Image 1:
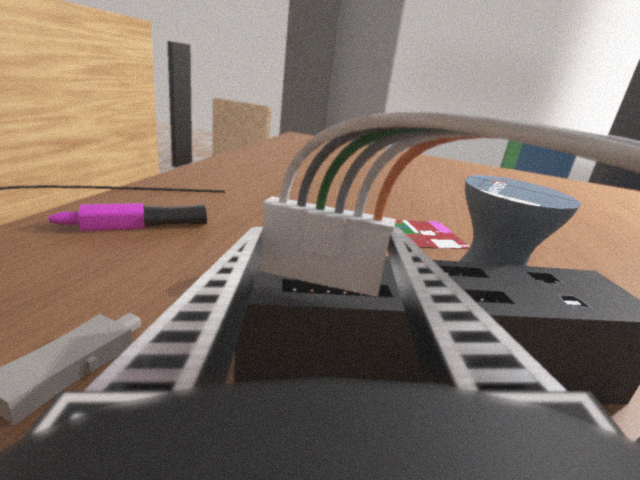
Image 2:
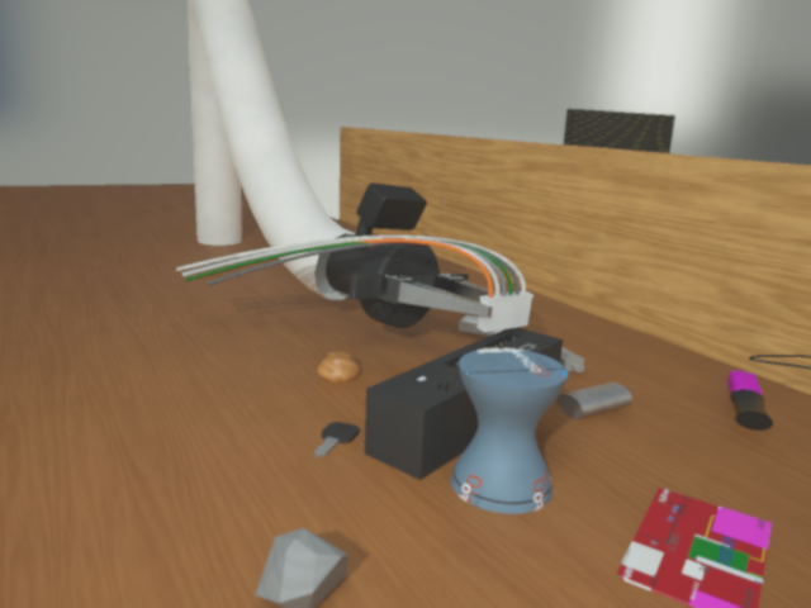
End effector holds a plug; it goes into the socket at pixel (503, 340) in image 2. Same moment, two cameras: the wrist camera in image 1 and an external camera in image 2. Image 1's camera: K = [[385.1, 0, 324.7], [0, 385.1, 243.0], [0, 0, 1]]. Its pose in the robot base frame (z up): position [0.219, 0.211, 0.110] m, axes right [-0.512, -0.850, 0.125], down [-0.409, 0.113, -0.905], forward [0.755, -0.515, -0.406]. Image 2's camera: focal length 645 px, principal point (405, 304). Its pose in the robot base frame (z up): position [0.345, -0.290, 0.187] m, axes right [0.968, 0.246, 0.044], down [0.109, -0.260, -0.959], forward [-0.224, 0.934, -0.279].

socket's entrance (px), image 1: (337, 288)
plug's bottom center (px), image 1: (319, 278)
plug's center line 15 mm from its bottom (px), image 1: (325, 236)
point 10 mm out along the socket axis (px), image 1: (341, 263)
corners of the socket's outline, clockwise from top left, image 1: (281, 278), (387, 284), (394, 297), (281, 291)
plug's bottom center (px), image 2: (502, 326)
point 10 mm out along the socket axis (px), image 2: (504, 326)
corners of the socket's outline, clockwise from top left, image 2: (482, 345), (512, 332), (523, 335), (494, 348)
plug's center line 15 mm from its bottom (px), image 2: (505, 306)
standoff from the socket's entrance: 6.8 mm
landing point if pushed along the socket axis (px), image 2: (501, 335)
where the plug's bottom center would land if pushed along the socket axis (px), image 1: (317, 296)
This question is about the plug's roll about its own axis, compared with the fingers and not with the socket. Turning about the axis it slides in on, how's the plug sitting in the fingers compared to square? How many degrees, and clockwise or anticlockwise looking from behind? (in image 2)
12 degrees clockwise
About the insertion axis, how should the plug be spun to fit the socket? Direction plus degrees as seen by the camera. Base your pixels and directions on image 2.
CCW 19°
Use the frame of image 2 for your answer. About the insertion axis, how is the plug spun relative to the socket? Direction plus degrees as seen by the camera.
CW 19°
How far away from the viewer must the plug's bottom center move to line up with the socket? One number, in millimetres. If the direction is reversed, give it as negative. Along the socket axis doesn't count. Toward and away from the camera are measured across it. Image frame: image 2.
-9.7
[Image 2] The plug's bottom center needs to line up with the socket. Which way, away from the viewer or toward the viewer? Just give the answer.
toward
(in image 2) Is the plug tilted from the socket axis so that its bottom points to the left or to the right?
left
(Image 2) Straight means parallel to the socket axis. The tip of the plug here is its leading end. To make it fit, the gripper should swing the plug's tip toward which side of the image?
Right
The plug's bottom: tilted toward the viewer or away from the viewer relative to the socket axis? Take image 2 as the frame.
away
